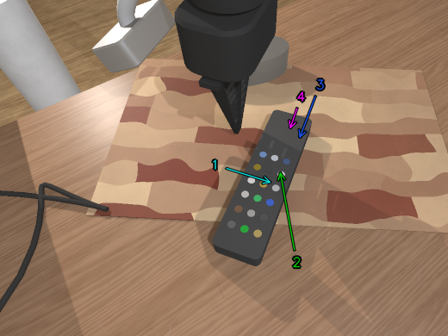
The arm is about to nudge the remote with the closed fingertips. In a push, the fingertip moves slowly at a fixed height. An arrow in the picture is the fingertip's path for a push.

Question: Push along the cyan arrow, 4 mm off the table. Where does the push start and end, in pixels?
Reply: From (226, 168) to (270, 182)

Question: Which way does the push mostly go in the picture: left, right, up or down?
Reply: right

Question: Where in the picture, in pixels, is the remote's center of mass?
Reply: (267, 179)

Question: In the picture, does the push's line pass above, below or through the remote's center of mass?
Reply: Through it

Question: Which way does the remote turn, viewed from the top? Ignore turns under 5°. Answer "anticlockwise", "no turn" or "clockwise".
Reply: no turn
